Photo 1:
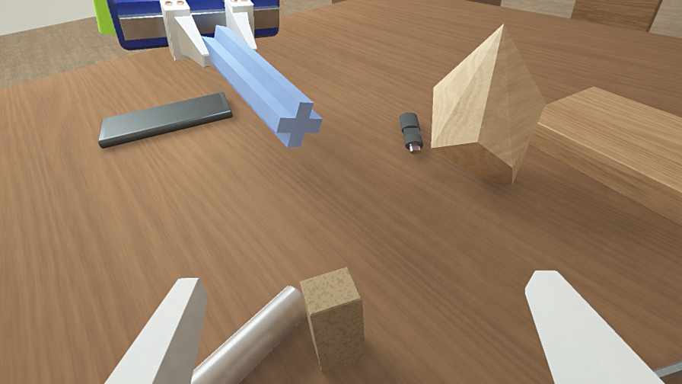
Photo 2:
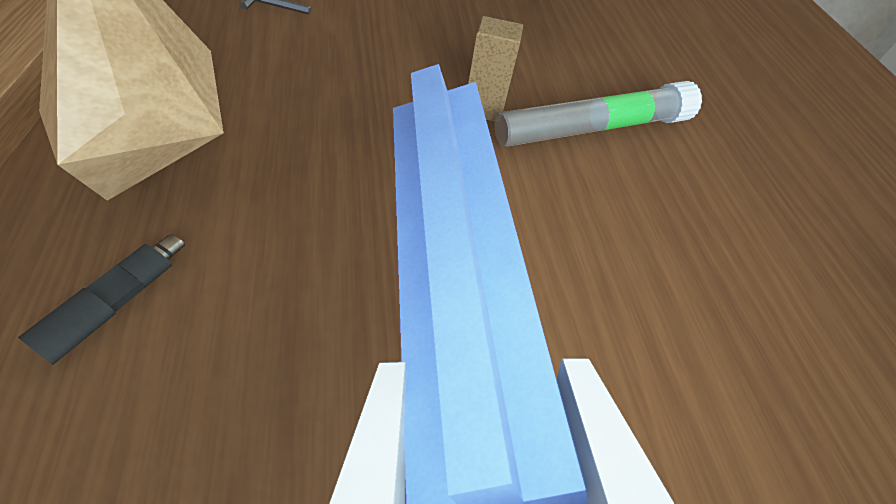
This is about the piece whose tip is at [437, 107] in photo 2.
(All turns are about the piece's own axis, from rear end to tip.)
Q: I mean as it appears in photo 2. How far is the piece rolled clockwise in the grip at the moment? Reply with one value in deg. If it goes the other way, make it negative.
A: -16

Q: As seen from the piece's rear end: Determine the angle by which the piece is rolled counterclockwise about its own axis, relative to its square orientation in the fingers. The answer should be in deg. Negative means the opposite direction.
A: 16

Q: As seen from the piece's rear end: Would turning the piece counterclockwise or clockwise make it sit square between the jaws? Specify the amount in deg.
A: clockwise, 16°
